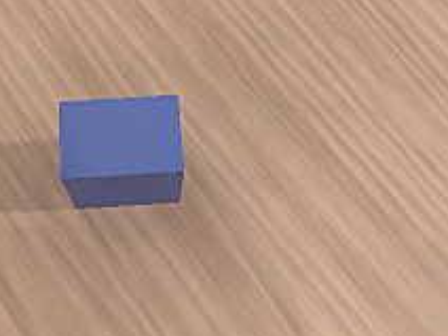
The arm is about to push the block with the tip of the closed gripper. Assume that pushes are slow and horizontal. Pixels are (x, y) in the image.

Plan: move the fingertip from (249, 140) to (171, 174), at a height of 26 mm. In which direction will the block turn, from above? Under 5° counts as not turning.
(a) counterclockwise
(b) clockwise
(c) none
b
